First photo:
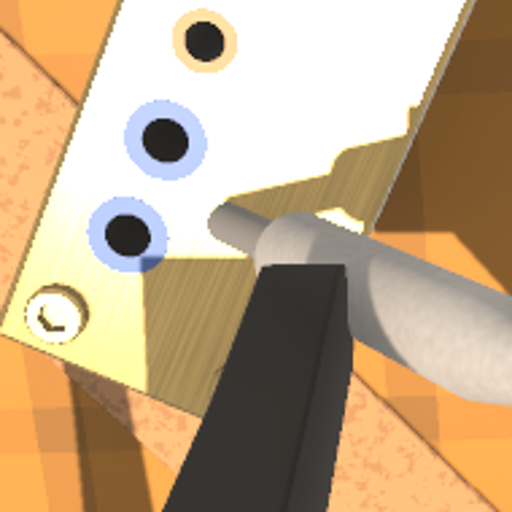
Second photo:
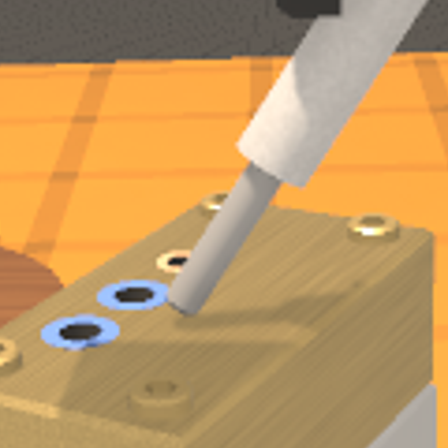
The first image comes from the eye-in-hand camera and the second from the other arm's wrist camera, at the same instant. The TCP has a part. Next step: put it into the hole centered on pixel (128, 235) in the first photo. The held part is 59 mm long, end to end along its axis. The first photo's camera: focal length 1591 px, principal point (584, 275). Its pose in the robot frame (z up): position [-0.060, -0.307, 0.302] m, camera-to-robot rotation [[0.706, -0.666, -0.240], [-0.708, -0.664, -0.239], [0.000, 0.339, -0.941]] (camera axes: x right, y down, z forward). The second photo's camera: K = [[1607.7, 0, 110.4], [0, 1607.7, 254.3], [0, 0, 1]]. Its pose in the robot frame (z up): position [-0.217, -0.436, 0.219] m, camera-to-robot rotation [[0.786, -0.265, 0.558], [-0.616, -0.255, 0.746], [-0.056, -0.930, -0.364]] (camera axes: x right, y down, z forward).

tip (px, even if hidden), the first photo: (224, 221)
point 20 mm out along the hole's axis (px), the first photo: (67, 306)
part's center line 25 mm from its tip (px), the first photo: (329, 271)
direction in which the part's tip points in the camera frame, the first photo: [-0.55, -0.20, 0.81]
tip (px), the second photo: (178, 307)
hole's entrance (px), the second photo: (80, 332)
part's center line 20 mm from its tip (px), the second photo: (281, 148)
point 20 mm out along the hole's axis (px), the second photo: (67, 149)
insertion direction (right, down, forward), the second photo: [0.06, 0.93, 0.36]
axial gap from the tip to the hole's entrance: 0.19 cm
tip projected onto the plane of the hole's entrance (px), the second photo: (179, 323)
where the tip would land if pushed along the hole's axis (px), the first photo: (228, 215)
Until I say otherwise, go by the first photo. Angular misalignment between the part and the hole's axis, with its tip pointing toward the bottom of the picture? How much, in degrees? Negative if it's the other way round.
5
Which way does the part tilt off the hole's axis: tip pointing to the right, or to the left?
left
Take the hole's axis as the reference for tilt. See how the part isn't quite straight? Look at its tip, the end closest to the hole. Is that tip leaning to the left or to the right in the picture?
Left
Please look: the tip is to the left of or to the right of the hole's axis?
right
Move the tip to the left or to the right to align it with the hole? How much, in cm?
1.02 cm left
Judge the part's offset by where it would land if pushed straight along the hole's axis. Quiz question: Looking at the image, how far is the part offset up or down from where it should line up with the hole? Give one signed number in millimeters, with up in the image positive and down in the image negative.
+2.1 mm
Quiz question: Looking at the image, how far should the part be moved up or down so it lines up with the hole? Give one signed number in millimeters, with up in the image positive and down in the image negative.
-2.1 mm
